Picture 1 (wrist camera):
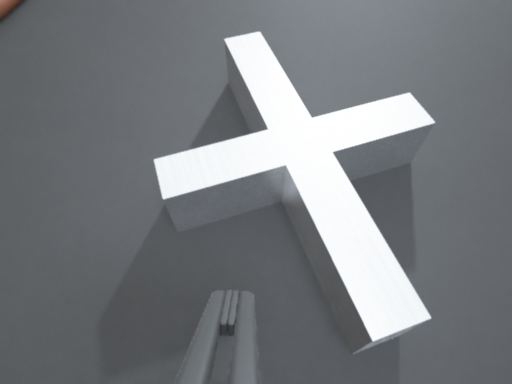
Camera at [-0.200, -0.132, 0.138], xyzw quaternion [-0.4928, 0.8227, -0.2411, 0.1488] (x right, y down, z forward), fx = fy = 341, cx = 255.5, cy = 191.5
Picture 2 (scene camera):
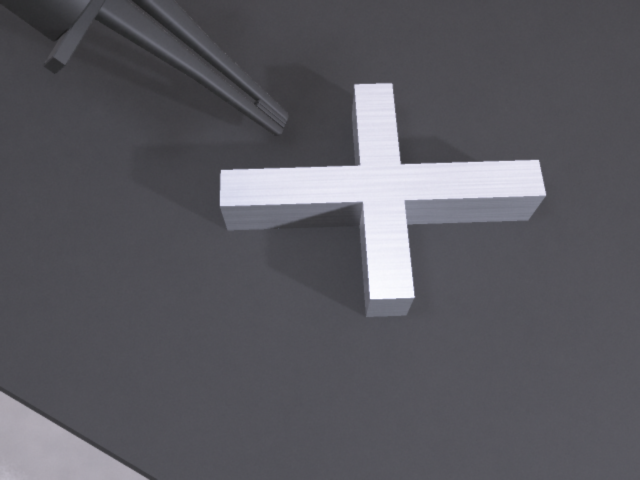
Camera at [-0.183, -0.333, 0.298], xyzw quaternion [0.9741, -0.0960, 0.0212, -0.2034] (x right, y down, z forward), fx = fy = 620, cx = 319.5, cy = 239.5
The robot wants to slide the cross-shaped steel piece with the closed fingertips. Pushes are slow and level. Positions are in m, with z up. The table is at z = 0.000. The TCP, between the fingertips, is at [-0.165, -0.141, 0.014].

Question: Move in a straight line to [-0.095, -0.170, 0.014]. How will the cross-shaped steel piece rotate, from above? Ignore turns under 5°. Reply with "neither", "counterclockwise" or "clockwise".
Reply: clockwise
